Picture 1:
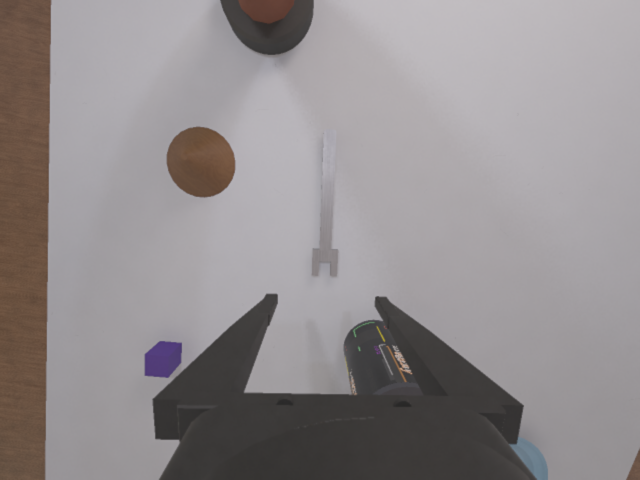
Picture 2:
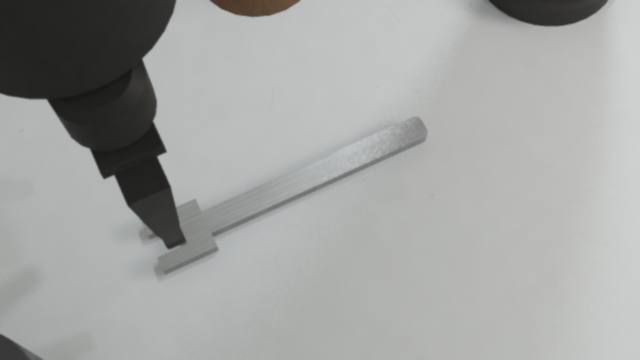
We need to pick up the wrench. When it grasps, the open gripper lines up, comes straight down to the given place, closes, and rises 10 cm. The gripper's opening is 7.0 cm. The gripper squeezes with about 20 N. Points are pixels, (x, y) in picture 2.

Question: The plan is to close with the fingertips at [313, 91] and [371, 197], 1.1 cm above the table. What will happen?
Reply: The fingers miss it, and close on air.
